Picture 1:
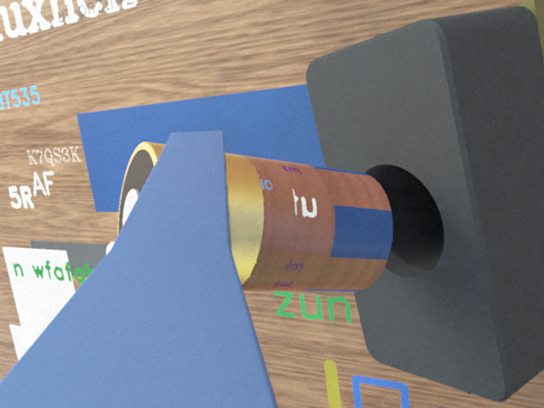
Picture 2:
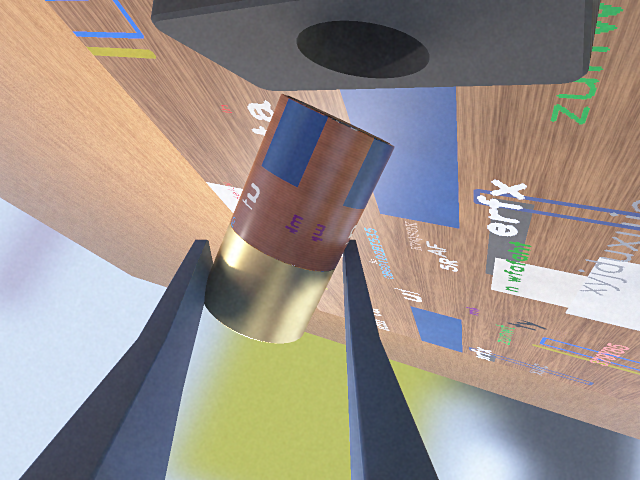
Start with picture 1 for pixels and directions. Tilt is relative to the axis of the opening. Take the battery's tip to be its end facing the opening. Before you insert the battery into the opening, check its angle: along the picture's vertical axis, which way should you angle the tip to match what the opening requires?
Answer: Up
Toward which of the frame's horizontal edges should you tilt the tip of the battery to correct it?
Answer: Toward the top edge
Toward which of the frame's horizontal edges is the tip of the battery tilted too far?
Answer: Toward the bottom edge
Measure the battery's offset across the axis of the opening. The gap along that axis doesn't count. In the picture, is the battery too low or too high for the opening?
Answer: It's too high in the picture.
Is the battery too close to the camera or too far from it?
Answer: Too close
